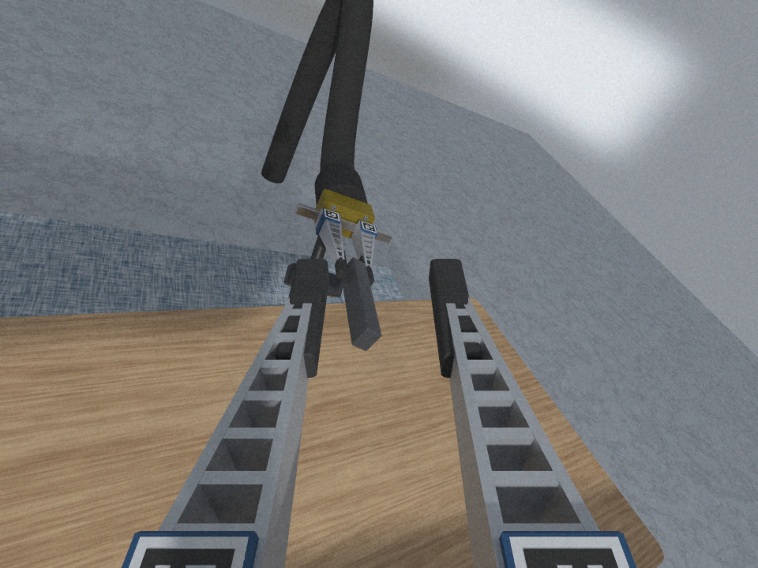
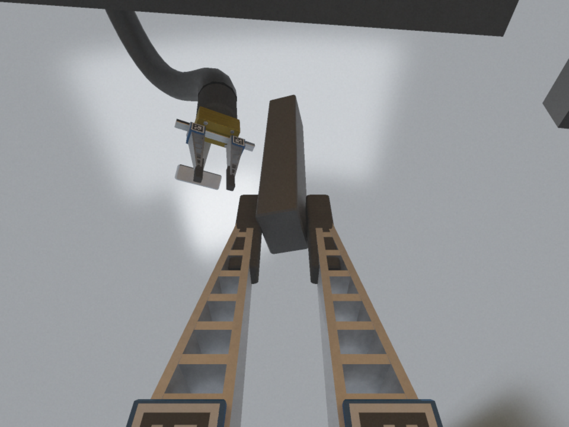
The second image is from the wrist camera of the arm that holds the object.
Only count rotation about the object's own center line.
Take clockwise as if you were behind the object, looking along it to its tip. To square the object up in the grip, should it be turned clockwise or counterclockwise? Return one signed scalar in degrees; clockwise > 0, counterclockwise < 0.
14
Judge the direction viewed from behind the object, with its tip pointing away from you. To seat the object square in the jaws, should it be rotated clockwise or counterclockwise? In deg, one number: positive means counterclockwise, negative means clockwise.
-14
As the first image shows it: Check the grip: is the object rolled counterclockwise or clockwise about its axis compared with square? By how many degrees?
14° clockwise
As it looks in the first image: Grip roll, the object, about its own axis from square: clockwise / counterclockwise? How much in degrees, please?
14° clockwise
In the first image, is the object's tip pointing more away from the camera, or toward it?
Toward
